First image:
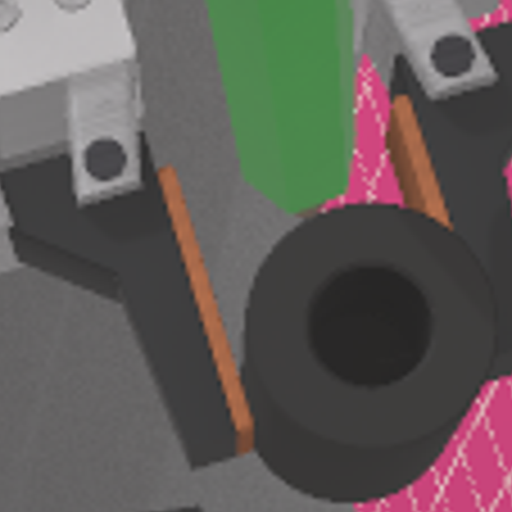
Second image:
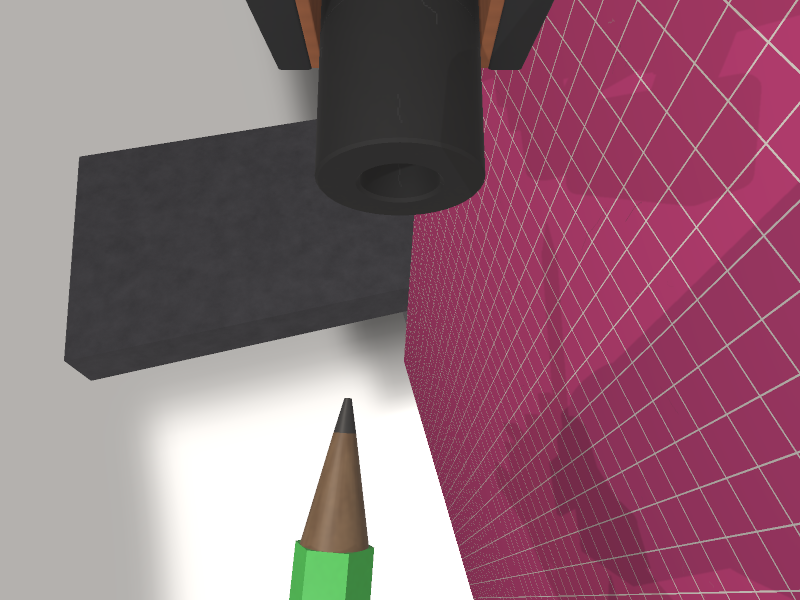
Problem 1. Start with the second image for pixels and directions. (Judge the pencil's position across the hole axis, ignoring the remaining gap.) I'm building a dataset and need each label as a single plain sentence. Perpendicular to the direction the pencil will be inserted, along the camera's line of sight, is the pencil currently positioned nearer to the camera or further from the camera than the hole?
It is positioned nearer to the camera.

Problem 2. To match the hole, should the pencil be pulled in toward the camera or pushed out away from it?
Pushed out

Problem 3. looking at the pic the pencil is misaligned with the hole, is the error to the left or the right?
to the left

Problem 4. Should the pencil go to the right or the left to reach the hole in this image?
The right

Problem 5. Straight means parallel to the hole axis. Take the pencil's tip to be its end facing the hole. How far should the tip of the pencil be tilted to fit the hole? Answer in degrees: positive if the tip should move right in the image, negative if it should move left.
-4.0°
